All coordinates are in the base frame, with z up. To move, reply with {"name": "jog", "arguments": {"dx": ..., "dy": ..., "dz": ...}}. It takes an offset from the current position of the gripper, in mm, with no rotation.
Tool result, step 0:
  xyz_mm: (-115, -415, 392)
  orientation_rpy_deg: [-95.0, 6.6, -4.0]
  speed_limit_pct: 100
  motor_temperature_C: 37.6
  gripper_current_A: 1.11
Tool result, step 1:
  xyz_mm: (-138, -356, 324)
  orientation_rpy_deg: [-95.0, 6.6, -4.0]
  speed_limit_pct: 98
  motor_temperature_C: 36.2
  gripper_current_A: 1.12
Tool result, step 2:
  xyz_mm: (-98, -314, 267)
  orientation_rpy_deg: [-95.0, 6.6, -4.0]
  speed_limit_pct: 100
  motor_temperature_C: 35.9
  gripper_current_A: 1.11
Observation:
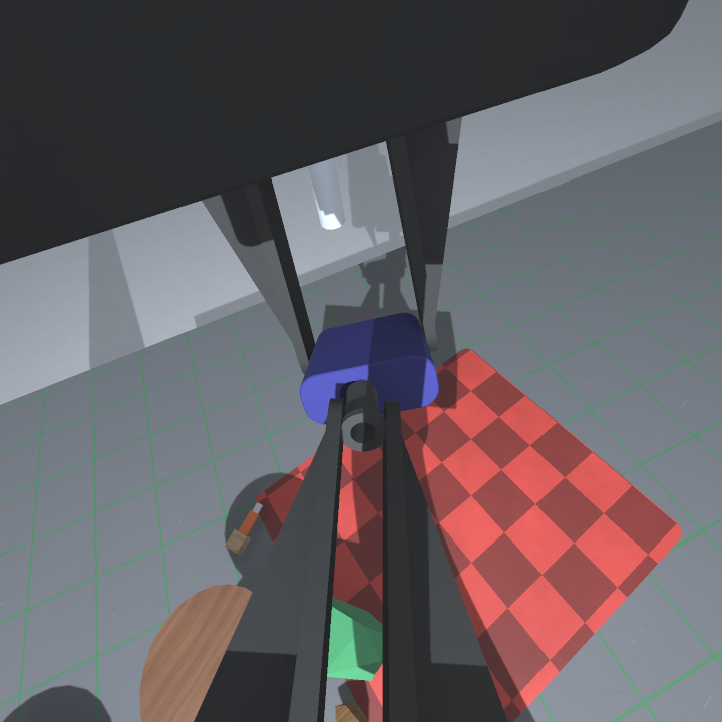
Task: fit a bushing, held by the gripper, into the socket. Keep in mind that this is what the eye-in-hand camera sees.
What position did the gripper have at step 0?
(-115, -415, 392)
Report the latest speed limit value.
100%
